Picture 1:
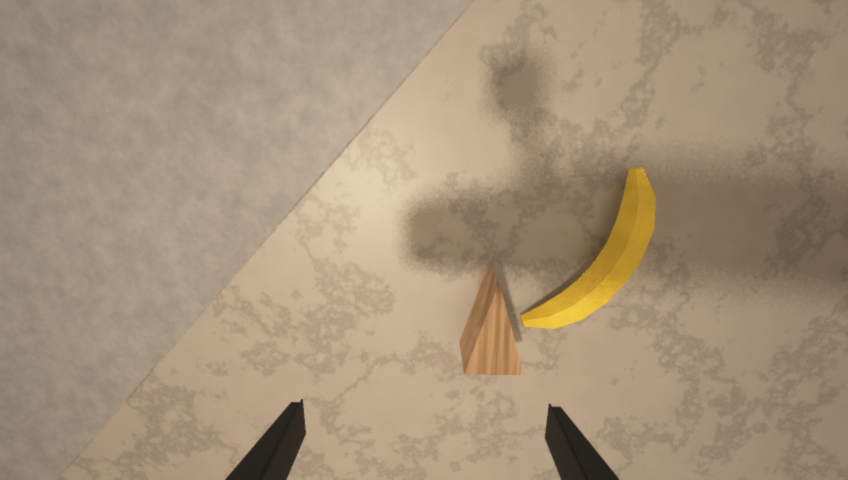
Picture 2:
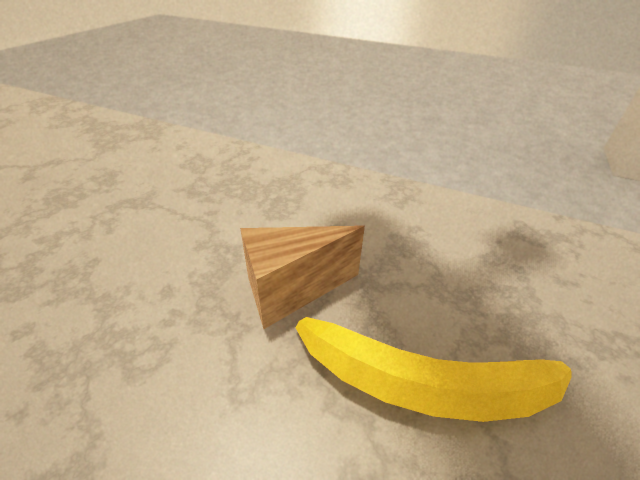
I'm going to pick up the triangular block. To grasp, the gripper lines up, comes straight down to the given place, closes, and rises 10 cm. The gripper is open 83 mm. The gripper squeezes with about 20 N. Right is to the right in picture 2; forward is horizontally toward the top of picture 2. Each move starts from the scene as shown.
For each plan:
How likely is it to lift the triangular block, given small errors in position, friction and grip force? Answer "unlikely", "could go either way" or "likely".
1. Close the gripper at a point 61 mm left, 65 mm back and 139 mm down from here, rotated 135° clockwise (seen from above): could go either way
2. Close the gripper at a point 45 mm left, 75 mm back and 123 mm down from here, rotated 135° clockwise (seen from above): unlikely
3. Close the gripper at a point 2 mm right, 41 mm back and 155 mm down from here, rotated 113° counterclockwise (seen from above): unlikely
